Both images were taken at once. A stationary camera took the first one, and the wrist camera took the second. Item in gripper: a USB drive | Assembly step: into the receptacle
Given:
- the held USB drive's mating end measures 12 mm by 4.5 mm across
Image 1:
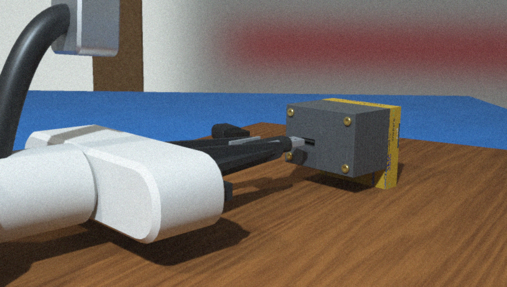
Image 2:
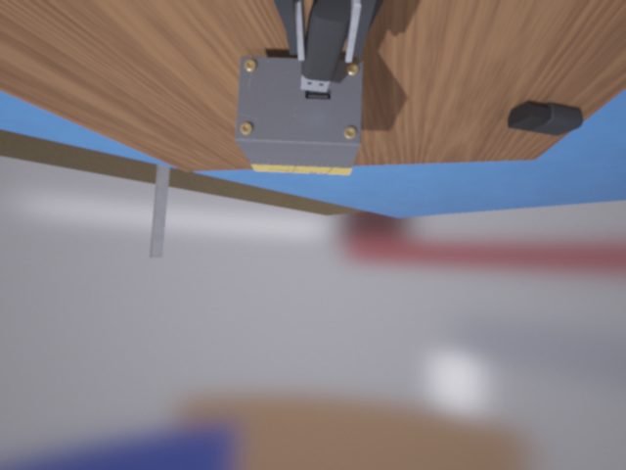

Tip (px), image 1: [299, 140]
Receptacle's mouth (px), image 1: [308, 142]
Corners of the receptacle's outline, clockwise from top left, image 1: [301, 137], [314, 139], [314, 147], [301, 144]
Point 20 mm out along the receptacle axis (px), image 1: [289, 145]
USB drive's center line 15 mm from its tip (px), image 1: [282, 143]
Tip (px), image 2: [313, 86]
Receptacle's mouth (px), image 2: [318, 94]
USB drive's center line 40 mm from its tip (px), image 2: [329, 19]
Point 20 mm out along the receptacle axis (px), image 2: [318, 70]
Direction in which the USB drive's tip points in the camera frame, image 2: [-0.13, 0.12, 0.98]
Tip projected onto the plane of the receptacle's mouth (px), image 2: [314, 99]
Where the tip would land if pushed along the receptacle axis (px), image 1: [310, 138]

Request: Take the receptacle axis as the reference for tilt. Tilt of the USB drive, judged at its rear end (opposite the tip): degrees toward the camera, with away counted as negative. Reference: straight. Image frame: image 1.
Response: -8°

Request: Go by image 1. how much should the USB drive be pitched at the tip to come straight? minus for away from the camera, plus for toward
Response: -8°

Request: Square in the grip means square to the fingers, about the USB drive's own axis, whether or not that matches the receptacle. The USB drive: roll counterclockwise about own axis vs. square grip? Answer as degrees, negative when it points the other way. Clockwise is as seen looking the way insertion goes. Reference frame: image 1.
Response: 0

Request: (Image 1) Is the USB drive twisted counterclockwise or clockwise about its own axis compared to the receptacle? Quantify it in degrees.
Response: 0 degrees

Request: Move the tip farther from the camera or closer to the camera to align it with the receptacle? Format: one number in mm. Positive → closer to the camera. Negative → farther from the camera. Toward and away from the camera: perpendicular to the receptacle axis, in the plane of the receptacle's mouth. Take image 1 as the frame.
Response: -3

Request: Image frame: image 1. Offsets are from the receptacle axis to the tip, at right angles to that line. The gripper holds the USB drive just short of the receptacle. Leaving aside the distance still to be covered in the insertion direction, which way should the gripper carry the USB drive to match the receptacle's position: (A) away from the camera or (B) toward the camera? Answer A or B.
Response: A

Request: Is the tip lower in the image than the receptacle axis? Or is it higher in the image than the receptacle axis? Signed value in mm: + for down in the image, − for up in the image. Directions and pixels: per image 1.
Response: -2

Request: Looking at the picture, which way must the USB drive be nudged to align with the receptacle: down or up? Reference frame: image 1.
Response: Down

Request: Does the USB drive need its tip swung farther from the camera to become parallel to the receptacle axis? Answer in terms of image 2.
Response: Yes

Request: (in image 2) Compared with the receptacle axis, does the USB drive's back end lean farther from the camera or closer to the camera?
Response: Farther
